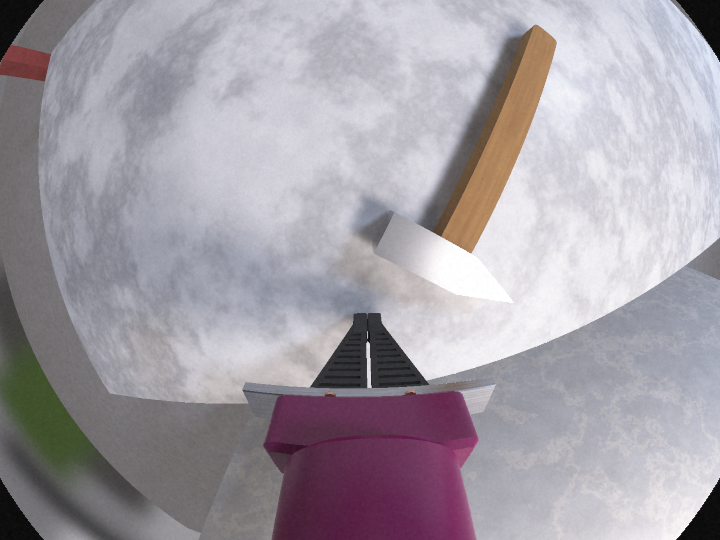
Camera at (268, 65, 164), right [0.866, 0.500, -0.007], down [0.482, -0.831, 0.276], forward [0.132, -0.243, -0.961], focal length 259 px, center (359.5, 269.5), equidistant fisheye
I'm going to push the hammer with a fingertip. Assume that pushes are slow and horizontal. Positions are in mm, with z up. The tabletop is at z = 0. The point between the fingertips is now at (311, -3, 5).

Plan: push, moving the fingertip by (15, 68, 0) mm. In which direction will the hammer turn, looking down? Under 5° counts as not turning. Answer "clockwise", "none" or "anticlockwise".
none

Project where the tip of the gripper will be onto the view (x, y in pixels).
(440, 244)
